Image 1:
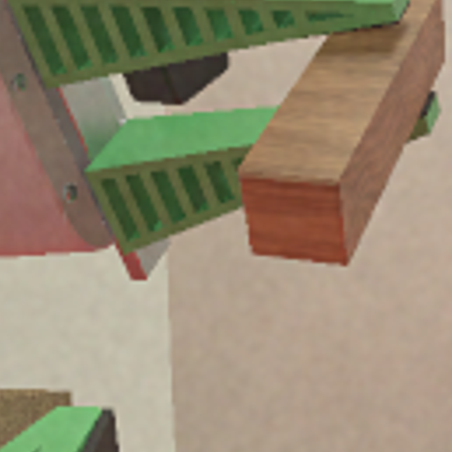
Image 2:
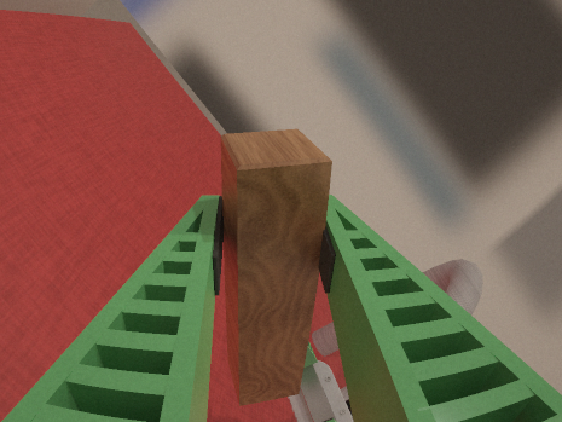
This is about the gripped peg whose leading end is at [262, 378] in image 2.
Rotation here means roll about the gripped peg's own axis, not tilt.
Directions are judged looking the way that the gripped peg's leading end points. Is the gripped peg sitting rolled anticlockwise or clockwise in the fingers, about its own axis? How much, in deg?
anticlockwise, 12°
